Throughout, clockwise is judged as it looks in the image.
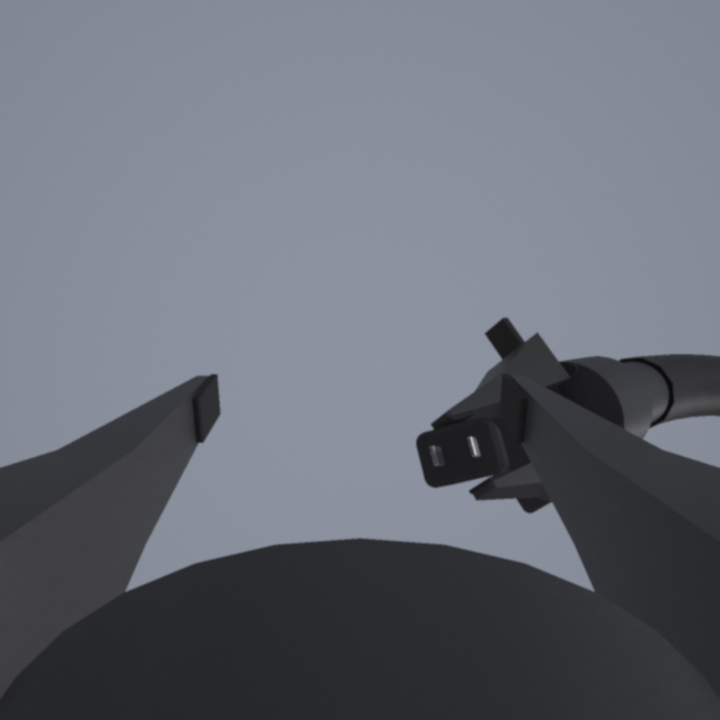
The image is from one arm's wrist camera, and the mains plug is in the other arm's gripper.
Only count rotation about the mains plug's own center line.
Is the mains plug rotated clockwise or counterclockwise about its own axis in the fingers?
clockwise

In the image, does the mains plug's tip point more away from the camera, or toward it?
toward

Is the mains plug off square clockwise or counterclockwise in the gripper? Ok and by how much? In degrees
clockwise, 17.1°
